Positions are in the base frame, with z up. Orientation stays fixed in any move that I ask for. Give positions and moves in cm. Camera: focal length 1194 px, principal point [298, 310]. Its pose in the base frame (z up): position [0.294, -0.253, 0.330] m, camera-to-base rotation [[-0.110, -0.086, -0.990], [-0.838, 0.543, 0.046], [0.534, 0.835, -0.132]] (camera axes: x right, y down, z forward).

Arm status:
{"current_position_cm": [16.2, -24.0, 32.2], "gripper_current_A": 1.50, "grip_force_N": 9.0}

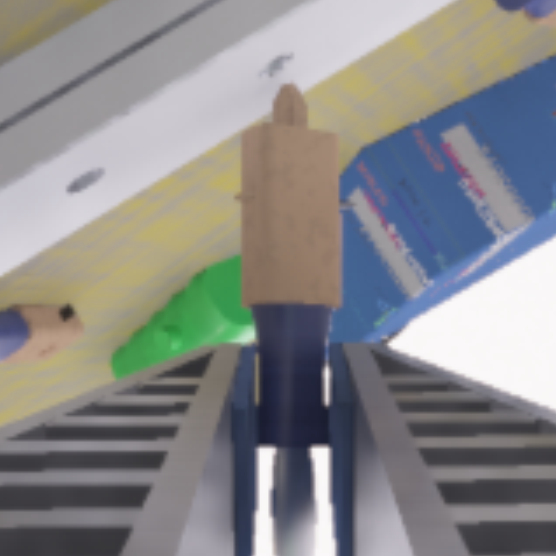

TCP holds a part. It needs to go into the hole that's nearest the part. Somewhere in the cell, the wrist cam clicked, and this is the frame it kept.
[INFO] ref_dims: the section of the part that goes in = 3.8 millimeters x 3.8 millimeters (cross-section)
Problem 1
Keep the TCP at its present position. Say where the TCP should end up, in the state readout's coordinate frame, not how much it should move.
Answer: [16.2, -24.0, 32.2]
